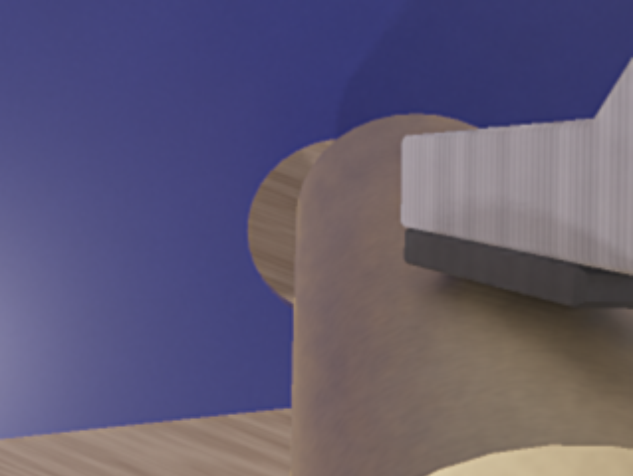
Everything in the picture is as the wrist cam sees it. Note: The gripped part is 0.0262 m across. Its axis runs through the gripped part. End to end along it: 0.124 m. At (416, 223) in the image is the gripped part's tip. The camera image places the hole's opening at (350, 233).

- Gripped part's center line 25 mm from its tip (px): (433, 266)
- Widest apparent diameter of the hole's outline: 211 px
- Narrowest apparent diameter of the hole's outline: 188 px
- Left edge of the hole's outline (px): (247, 228)
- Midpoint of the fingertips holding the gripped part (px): (481, 462)
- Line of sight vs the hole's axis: 10.2 deg
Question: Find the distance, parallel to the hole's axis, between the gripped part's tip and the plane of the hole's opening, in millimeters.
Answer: Unclear from nearly end-on: about 13 to 38 mm. A side view would help.
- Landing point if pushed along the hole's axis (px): (374, 192)
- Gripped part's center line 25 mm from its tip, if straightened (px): (459, 254)
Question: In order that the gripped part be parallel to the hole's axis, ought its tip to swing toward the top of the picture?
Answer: No
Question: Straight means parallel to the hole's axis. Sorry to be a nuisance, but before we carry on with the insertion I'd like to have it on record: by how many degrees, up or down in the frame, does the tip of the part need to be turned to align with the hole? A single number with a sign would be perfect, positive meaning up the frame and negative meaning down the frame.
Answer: -3.4°
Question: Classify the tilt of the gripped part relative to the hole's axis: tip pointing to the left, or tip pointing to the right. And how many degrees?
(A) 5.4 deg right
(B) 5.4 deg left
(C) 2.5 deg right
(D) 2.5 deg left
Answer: A
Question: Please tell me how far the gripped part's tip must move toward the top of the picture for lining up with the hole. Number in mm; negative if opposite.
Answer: -6
